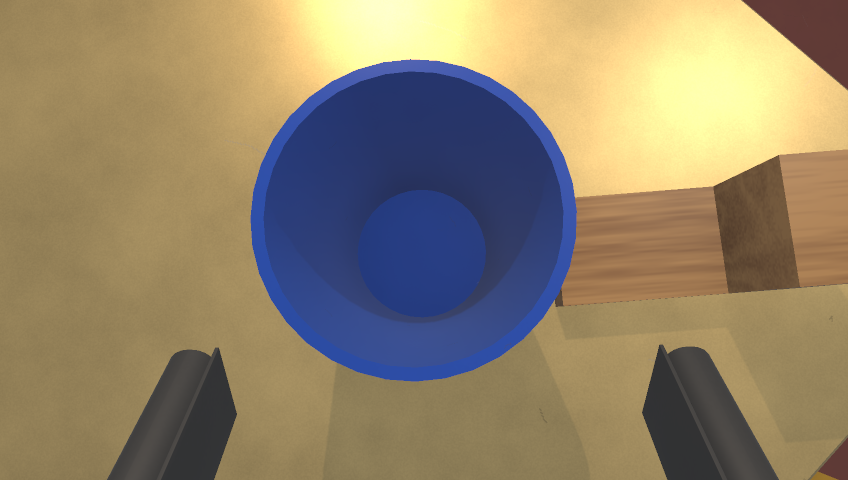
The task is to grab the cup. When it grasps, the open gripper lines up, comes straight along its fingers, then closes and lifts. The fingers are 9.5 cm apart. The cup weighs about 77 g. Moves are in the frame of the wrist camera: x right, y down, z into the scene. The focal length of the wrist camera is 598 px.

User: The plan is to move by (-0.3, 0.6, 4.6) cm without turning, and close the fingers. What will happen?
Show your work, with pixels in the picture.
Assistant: Open fingertips: (266, 364) and (581, 363)
Their height above the table: 6.7 cm
Way in: clear.
The fingers overlap it by 1.3 cm from their tips.
They meet a corner or a slope.
That's too steep for friction to hold.
Answer: It slips out as the fingers close.

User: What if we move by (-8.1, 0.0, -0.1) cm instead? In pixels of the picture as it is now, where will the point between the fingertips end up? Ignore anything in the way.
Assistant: (74, 382)

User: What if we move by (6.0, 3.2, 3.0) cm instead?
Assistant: (651, 470)

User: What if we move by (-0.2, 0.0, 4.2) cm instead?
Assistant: (427, 347)

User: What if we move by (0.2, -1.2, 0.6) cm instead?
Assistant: (445, 322)
